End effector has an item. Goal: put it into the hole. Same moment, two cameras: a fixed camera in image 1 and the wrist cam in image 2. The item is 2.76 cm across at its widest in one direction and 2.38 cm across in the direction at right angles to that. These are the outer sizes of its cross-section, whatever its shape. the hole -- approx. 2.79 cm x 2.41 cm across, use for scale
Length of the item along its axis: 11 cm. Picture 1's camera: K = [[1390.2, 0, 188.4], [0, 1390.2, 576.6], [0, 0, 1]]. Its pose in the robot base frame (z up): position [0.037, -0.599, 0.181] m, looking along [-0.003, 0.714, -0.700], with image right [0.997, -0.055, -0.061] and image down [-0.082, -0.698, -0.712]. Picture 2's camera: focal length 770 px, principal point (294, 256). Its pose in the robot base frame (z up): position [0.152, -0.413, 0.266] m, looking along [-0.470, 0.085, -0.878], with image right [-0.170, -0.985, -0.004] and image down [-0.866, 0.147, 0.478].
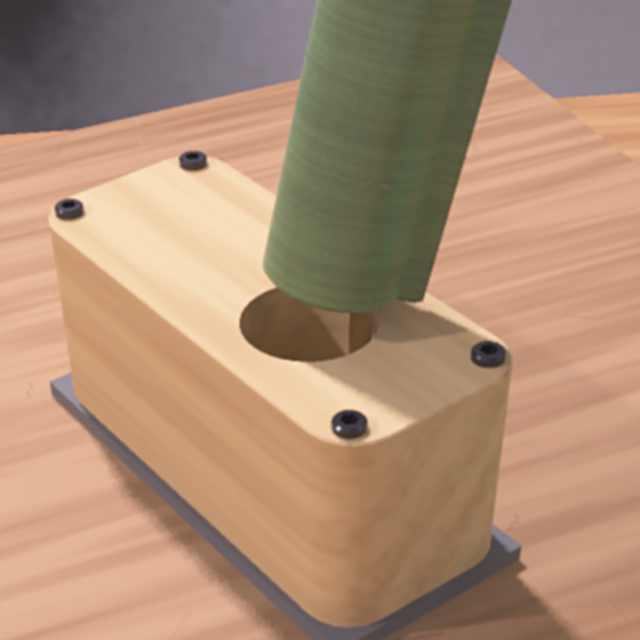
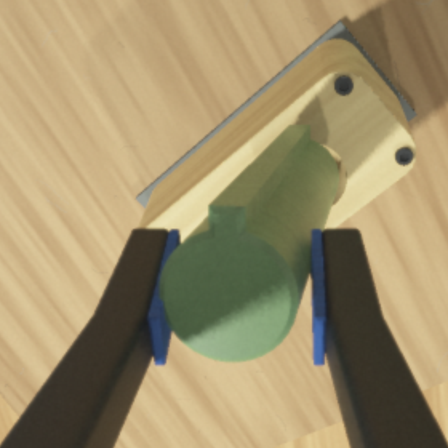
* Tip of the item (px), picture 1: (329, 281)
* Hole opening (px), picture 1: (309, 320)
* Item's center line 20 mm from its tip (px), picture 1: (357, 169)
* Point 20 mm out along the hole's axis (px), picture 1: (309, 216)
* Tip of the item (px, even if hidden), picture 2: (299, 176)
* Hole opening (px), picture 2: (308, 179)
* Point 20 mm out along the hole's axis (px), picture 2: (309, 206)
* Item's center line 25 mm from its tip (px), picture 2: (289, 193)
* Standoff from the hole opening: 6.1 mm
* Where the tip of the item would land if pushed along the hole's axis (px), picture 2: (299, 169)
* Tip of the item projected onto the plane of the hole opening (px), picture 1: (329, 311)
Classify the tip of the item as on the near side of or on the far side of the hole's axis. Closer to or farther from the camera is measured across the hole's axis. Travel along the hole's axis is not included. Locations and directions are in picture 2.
Near side
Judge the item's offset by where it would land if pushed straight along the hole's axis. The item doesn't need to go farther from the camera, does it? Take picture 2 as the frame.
Yes, it does.
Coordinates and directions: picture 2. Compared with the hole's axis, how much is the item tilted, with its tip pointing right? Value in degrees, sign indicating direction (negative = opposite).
6.2
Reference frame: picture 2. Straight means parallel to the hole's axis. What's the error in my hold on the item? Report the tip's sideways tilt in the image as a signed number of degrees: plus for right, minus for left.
6.2°
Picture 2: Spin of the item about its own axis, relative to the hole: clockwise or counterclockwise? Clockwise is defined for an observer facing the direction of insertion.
Clockwise
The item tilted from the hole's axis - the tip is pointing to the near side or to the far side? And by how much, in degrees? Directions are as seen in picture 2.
12.0° to the far side
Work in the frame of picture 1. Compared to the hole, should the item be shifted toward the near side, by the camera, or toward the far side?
Toward the near side, 2.6 mm.
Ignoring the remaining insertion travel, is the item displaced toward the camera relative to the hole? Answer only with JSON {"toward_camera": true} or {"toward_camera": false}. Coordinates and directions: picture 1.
{"toward_camera": false}
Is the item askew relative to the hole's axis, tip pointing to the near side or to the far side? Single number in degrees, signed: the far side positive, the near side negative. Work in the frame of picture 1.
-6.1
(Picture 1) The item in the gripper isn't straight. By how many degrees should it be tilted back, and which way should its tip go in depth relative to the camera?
6.1°, tip away from the camera
